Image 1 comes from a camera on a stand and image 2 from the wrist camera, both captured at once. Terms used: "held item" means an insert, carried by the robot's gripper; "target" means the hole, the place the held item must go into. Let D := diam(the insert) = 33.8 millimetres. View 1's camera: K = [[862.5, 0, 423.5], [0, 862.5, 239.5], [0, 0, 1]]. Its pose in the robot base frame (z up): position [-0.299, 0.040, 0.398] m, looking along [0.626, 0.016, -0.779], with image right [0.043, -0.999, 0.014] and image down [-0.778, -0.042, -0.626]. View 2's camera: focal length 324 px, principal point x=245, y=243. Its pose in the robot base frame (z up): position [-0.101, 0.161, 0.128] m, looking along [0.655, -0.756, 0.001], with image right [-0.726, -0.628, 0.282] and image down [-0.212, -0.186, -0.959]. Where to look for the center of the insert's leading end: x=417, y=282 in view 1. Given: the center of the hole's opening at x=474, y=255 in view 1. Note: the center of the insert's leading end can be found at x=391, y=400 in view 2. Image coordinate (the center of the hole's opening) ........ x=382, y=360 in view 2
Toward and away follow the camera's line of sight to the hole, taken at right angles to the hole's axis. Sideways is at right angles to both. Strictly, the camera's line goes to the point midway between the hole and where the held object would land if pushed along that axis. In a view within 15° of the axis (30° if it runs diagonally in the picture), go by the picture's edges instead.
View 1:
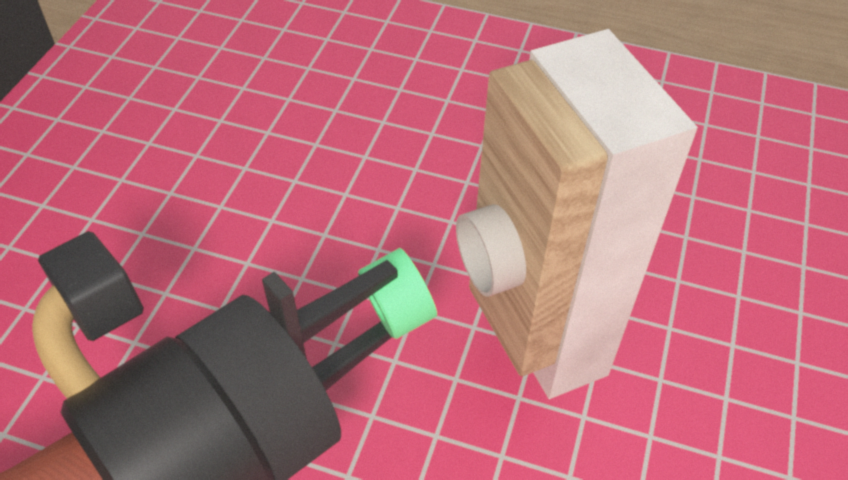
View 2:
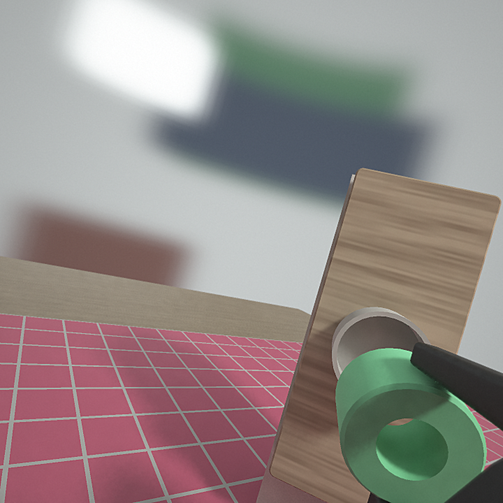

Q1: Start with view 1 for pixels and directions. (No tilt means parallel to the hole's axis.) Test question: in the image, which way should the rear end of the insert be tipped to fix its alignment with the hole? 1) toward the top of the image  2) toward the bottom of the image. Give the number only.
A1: 1

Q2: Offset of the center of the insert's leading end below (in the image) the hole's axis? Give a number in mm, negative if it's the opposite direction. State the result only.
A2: 3.0

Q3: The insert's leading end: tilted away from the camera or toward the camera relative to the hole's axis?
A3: toward

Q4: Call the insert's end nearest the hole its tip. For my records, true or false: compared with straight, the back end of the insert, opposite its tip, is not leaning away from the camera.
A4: False

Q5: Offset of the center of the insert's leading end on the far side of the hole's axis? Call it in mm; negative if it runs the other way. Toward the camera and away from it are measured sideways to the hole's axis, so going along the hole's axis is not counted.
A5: 4.2

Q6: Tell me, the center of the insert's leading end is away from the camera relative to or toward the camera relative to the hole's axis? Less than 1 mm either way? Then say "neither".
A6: away

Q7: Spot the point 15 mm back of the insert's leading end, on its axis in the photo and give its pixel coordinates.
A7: x=387, y=299

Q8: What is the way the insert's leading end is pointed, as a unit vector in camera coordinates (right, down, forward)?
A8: [0.87, -0.47, 0.17]

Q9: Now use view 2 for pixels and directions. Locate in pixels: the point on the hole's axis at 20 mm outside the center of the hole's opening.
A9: x=391, y=377

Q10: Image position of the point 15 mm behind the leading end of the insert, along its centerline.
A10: x=405, y=433

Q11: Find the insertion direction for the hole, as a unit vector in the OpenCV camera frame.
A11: [0.24, 0.07, 0.97]

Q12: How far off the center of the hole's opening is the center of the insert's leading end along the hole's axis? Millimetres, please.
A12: 27.0 mm

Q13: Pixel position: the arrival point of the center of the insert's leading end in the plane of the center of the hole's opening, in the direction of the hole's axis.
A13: x=378, y=373

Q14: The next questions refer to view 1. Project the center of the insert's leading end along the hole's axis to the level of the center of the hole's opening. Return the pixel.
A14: x=473, y=263
